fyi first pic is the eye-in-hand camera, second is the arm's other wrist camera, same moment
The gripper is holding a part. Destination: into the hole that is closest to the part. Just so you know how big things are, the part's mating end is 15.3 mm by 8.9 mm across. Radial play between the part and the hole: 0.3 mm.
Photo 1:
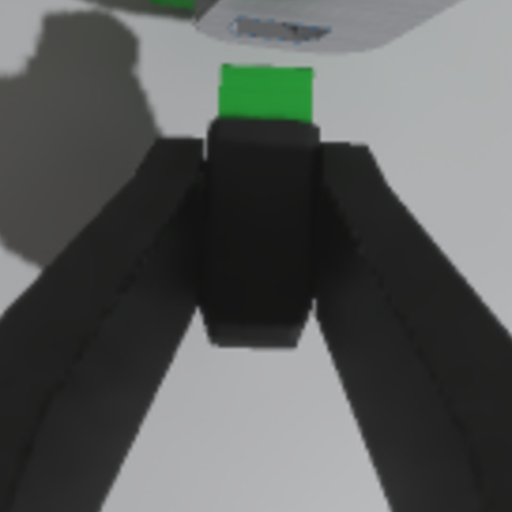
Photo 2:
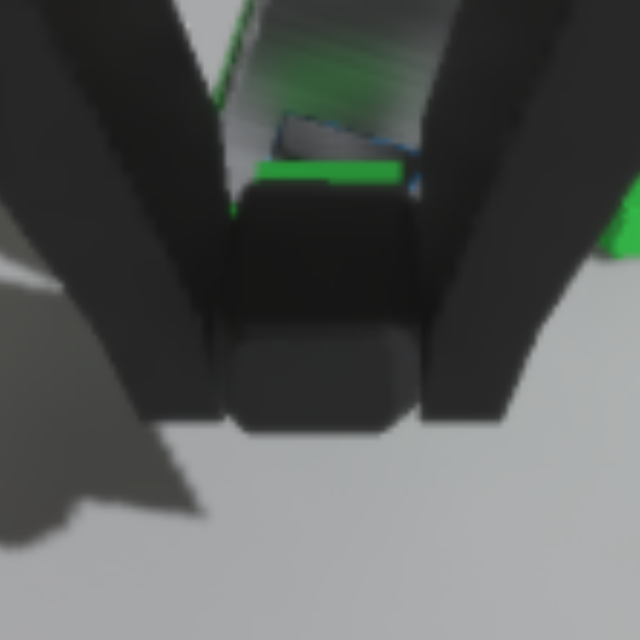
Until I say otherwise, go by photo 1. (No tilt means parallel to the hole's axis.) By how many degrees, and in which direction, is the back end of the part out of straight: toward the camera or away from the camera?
7.4°, toward the camera

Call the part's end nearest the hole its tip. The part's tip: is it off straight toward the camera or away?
Away, by 7.4°.

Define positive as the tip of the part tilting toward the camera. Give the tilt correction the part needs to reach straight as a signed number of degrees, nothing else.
7.4

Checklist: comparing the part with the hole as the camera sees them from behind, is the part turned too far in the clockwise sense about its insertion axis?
No

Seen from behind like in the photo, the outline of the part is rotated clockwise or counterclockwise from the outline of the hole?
counterclockwise

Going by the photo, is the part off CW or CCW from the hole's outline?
It's off 18.5° CCW.

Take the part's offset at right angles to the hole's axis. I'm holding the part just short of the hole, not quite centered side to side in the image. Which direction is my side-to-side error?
Leftward.

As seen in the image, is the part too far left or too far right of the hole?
Too far left

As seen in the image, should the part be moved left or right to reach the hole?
Right
